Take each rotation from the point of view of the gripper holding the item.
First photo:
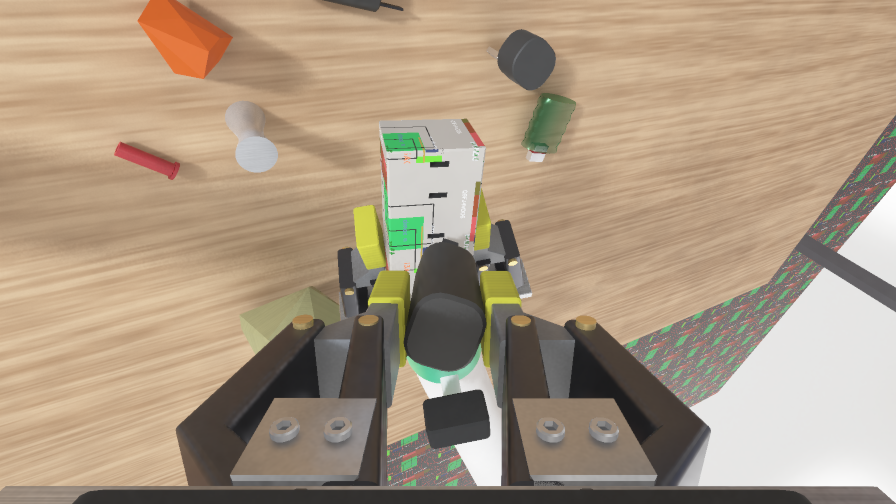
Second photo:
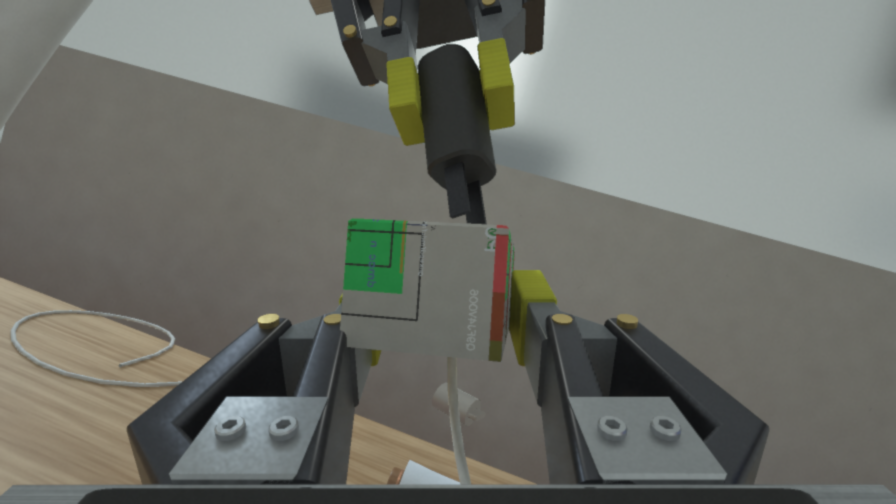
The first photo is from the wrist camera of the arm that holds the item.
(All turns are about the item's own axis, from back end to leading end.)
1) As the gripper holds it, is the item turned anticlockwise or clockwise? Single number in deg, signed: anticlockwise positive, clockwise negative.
-18.7

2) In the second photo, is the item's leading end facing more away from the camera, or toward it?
toward
